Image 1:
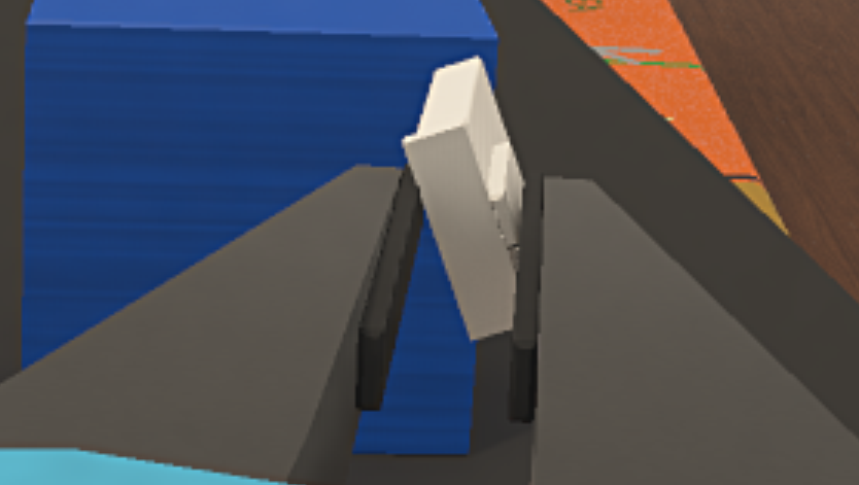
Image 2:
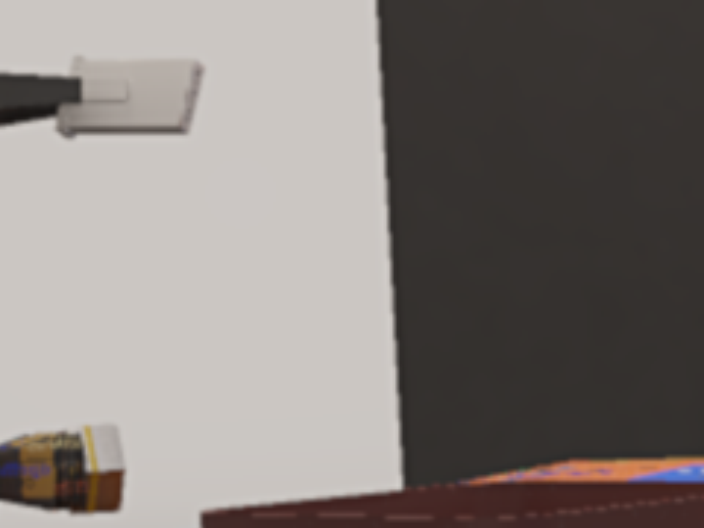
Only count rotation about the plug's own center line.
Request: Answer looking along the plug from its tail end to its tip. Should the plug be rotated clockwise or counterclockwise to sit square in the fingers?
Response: clockwise

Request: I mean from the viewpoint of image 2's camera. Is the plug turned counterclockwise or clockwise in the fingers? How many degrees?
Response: clockwise, 21°

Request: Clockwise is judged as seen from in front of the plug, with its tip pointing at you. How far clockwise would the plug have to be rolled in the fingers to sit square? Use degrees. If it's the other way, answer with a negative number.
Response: -21

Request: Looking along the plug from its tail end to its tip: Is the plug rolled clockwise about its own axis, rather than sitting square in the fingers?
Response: no
